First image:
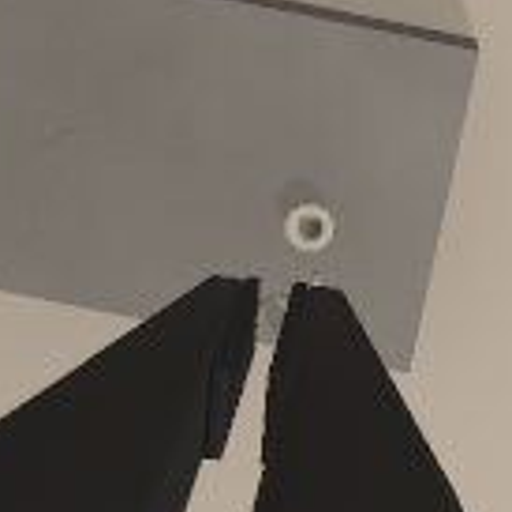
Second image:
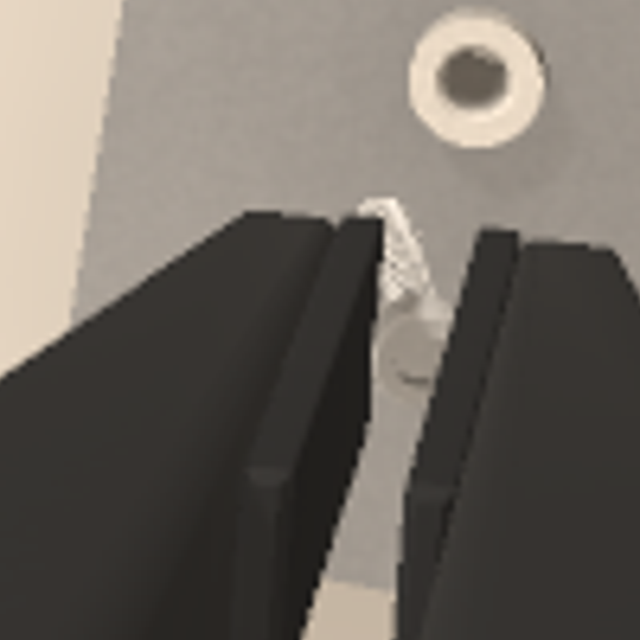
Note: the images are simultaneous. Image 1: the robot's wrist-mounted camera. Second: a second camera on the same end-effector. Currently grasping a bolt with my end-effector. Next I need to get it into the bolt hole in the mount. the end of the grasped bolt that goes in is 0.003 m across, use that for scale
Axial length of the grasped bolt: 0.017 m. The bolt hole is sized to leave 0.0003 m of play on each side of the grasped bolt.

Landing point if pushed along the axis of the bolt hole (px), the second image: (434, 77)
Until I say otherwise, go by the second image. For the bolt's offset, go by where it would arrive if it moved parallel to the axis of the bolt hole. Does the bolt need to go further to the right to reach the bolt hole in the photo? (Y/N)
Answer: Y
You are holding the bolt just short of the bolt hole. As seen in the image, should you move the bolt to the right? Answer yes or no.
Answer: Yes
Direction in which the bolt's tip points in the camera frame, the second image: [-0.18, -0.27, 0.95]
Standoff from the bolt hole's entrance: 23.9 mm
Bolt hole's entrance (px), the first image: (309, 227)
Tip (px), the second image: (382, 224)
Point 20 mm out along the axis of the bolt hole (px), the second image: (437, 204)
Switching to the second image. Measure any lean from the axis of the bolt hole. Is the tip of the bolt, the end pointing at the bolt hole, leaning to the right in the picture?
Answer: No
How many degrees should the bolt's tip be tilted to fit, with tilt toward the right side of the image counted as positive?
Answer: 12°
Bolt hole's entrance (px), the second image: (475, 83)
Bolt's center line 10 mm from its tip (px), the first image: (288, 300)
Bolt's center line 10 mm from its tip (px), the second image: (405, 302)
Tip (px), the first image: (311, 279)
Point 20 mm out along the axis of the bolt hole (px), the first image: (297, 268)
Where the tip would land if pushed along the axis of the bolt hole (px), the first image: (324, 229)
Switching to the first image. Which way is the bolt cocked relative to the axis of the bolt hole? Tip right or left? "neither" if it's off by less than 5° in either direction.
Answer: Right
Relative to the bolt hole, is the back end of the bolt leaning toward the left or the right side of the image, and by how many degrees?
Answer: Toward the left side, 13 degrees
